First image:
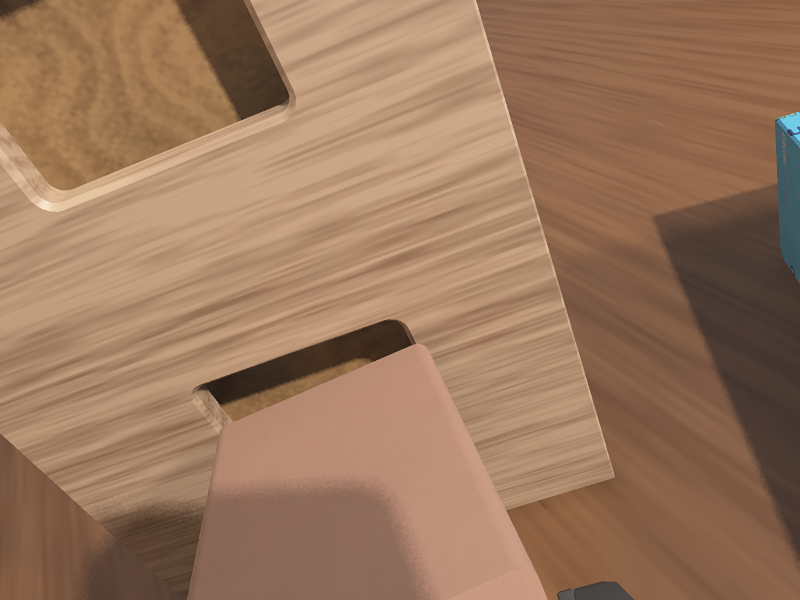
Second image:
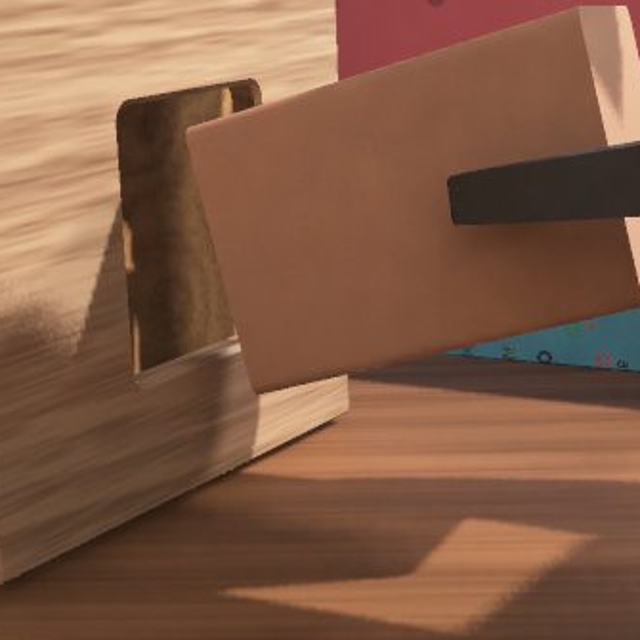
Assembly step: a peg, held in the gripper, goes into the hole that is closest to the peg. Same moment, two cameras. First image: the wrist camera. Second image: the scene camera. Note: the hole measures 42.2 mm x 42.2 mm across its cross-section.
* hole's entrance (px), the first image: [338, 429]
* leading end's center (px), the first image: [363, 472]
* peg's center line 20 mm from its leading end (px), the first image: [375, 540]
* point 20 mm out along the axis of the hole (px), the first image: [338, 511]
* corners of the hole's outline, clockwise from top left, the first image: [190, 392], [398, 319], [467, 461], [290, 516]
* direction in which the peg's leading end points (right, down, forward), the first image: [-0.16, -0.32, 0.93]
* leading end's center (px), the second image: [265, 248]
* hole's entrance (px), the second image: [200, 229]
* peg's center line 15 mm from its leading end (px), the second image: [352, 225]
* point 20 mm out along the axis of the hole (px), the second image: [310, 230]
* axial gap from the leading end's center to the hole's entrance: 0.97 cm
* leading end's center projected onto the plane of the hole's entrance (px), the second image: [212, 247]
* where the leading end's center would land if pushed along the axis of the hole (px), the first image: [362, 434]
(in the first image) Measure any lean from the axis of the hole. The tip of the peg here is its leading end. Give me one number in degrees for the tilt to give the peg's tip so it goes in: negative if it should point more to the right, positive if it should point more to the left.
-4.1°
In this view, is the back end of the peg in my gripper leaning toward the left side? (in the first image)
No
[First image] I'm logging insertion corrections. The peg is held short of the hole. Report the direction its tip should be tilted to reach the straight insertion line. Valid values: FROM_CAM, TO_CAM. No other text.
TO_CAM
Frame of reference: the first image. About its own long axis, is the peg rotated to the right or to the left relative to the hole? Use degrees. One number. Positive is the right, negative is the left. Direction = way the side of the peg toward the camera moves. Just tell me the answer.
1.2
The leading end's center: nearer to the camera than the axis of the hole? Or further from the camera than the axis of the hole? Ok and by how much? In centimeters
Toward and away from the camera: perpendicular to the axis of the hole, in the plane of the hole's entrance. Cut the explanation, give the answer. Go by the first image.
further, 0.18 cm
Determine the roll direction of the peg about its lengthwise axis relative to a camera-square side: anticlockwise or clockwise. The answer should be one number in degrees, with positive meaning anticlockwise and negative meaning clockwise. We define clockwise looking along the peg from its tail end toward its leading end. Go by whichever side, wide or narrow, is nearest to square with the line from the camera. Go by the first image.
13.9
